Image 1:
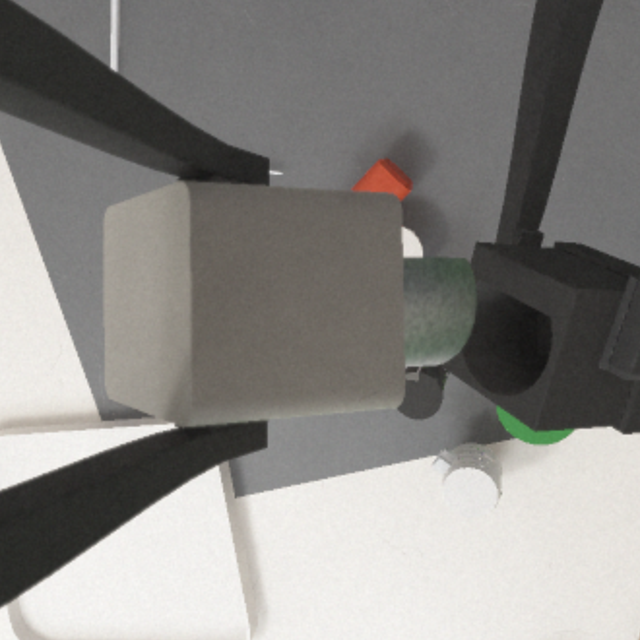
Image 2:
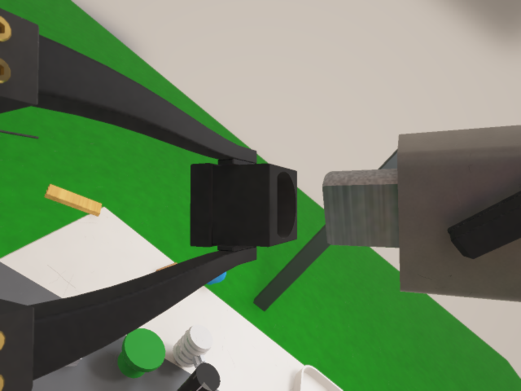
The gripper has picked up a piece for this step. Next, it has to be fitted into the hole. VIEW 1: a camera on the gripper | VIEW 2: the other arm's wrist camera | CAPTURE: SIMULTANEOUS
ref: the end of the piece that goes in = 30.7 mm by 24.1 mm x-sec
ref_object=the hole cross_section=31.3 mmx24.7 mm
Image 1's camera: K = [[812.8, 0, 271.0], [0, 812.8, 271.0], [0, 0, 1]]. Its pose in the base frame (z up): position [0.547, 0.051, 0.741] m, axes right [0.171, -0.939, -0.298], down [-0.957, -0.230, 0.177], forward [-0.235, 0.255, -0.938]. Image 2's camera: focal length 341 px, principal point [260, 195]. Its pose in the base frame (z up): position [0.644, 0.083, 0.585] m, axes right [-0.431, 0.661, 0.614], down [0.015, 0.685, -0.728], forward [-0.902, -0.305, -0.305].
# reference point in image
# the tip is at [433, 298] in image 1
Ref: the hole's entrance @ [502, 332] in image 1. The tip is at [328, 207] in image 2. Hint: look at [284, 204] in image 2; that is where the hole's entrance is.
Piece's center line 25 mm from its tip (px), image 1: [341, 299]
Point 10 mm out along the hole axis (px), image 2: [305, 204]
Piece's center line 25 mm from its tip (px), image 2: [392, 208]
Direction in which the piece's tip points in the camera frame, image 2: [-0.92, 0.01, 0.39]
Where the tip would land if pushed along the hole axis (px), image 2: [278, 207]
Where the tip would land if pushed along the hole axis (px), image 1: [507, 300]
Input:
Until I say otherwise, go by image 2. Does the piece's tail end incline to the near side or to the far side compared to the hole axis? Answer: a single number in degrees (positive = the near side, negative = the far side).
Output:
-2
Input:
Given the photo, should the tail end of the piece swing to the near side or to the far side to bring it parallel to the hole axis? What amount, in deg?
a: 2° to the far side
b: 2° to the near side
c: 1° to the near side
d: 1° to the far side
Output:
b
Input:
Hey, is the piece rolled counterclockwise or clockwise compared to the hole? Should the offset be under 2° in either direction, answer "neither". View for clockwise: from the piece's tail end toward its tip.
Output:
Counterclockwise
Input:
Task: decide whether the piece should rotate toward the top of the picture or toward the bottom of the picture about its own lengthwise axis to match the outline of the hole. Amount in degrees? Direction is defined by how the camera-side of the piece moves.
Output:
21° up
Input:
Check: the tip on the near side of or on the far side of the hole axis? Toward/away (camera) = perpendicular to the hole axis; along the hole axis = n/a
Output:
Near side
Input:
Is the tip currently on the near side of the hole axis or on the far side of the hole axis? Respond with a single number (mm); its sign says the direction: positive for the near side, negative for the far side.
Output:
7.7
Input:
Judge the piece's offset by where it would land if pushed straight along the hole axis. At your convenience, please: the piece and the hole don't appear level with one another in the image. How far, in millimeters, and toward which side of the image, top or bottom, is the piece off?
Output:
Toward the bottom, 1.3 mm
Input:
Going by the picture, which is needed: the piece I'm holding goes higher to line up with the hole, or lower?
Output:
higher
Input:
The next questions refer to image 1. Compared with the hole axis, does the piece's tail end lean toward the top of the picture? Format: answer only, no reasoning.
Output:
No
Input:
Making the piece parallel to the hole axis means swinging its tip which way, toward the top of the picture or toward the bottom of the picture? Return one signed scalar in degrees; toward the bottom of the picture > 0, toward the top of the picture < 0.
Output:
2
